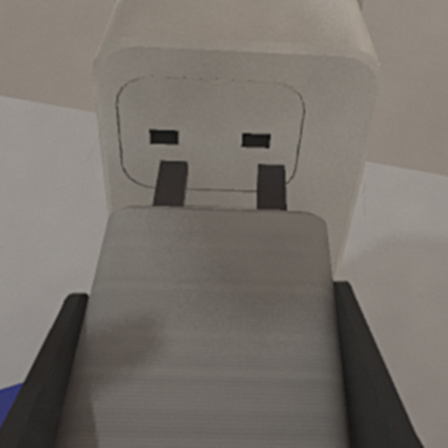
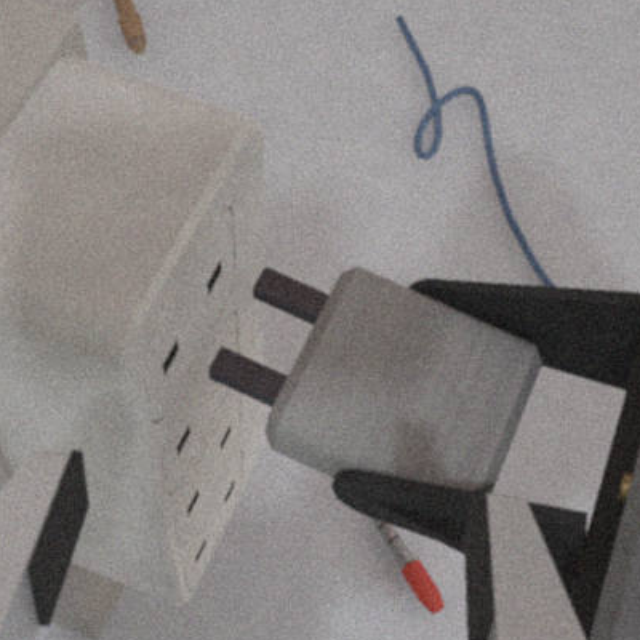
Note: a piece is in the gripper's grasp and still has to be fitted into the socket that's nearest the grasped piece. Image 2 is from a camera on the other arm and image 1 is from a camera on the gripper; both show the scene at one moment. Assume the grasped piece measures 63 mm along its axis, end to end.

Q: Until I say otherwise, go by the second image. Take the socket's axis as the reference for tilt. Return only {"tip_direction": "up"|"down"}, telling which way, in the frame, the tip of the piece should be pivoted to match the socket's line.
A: {"tip_direction": "down"}

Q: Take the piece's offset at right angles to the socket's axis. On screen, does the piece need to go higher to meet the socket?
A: No

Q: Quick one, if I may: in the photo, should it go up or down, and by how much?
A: Down, 2 mm

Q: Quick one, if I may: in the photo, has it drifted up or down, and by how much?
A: Up, 2 mm

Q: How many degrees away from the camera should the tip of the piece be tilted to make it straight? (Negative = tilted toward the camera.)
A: 4.3°

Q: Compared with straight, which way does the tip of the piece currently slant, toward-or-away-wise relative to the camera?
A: Toward the camera

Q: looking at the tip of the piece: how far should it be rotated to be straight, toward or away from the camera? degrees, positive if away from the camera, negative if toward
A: +4.3°

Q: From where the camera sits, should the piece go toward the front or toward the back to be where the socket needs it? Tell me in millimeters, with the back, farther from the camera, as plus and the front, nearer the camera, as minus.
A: -2 mm

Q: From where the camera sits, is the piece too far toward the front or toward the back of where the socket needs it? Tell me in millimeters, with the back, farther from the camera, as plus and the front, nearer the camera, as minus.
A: +2 mm

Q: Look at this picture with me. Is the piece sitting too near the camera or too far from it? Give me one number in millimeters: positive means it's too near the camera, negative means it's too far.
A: -2 mm
